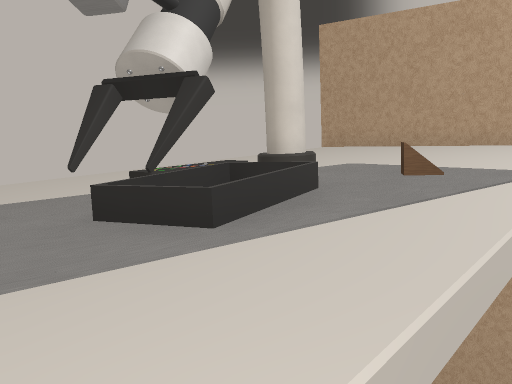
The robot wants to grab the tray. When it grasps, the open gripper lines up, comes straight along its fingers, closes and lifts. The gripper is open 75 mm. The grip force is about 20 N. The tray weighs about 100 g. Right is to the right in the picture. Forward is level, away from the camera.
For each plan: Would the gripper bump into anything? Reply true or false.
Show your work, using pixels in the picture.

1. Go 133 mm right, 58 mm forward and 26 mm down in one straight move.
Path of the gripper's tip: [107, 170] to [273, 186]
Height above the table: 32 mm to 7 mm
After 91 mm, a finger hits the tray at [177, 178].
Answer: true
